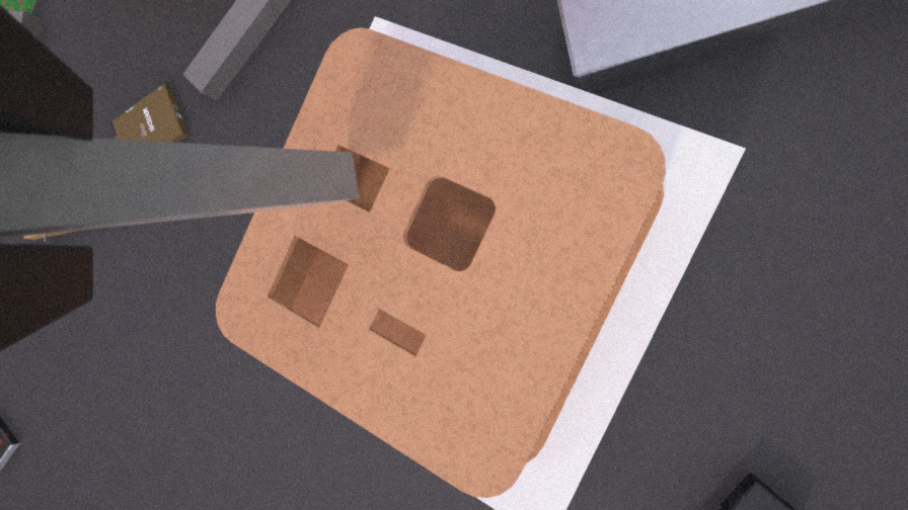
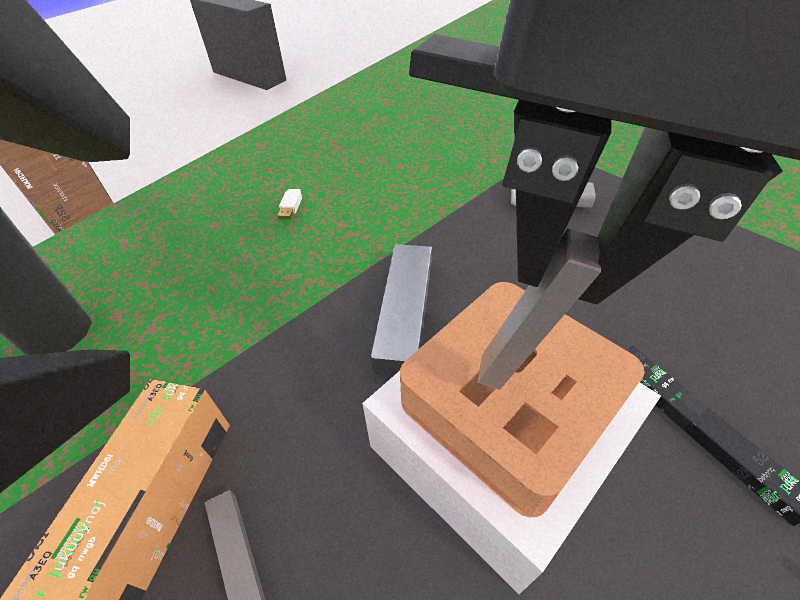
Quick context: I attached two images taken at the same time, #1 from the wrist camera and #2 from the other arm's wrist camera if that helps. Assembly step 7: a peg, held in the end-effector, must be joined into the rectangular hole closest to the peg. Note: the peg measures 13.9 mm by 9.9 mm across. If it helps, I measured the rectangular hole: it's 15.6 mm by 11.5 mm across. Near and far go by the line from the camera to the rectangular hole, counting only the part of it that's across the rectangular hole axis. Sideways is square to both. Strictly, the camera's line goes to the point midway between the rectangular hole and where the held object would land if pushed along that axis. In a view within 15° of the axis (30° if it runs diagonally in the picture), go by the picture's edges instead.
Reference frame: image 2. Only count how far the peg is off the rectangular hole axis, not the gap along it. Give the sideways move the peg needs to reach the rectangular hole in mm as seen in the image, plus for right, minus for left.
-3 mm

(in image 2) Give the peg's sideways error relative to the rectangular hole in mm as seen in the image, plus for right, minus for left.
+3 mm

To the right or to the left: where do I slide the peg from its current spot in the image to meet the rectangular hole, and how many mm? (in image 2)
To the left, 3 mm

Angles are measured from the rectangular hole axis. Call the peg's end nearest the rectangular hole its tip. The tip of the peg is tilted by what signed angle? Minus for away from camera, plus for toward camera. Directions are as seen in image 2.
-2°

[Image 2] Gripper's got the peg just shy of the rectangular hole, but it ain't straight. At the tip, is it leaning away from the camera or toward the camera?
Away

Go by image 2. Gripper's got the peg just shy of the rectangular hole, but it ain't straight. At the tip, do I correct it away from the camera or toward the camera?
Toward

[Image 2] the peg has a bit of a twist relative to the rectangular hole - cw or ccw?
ccw

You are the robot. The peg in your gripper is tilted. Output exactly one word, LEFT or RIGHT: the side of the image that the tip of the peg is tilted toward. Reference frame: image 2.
LEFT

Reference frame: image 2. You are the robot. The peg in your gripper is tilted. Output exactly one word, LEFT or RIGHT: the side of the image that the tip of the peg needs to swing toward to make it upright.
RIGHT

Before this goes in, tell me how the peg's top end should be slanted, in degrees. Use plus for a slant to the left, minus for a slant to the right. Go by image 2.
+13°

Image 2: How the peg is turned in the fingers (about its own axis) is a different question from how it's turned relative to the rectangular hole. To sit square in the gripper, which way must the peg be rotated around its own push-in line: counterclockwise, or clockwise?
It must be rotated clockwise, by 6 degrees.
